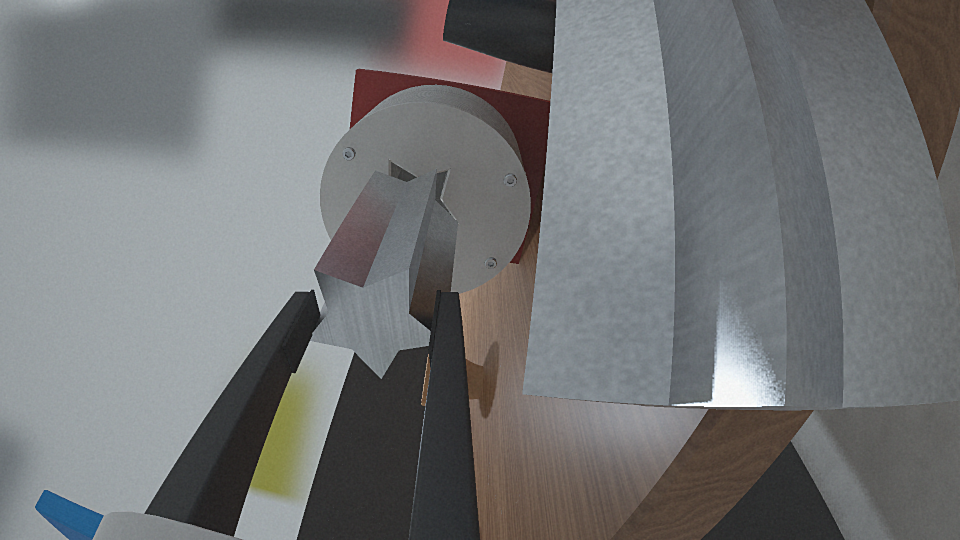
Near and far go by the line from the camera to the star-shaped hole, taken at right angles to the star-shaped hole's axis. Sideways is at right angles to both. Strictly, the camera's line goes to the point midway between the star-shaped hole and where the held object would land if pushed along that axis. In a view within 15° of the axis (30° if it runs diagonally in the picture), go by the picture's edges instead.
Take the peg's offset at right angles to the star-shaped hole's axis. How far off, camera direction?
5.4 mm too close to the camera.
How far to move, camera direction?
5.4 mm away from the camera.
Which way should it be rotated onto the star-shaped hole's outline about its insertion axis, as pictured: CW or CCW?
CW
